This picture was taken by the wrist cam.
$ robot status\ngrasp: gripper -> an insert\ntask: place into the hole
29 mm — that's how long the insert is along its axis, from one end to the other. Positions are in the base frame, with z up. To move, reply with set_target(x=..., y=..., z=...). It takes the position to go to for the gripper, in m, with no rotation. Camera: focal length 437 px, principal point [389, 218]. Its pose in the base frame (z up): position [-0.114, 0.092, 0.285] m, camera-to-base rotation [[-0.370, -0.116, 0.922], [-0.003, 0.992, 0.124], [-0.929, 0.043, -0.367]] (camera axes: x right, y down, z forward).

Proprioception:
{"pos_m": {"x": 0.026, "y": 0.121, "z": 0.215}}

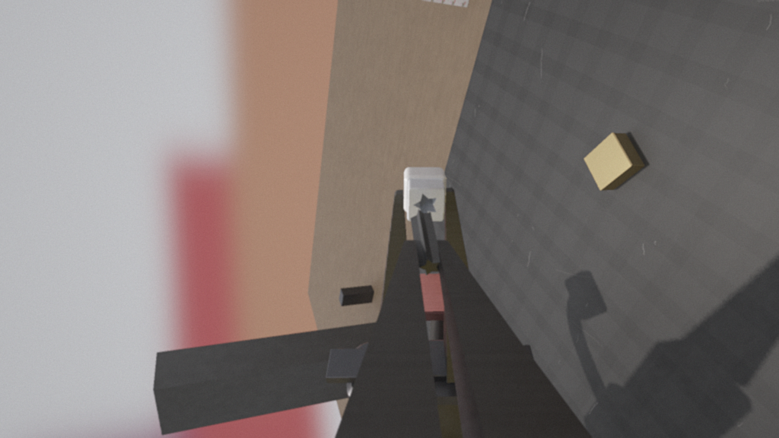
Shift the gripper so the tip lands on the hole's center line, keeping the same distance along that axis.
set_target(x=0.025, y=0.120, z=0.213)
